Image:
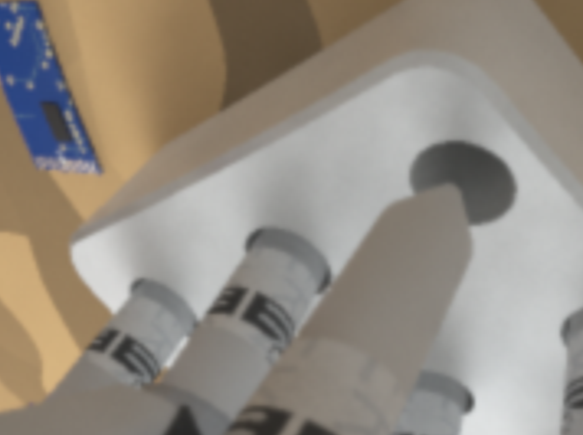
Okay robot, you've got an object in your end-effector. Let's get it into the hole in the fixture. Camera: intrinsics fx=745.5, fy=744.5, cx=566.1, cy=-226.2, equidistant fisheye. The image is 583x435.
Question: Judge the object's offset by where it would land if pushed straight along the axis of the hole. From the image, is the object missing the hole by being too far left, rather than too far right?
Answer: Yes
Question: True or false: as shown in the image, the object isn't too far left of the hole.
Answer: False
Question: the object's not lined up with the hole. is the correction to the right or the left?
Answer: to the right
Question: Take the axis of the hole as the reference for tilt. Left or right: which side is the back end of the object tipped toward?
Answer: Left
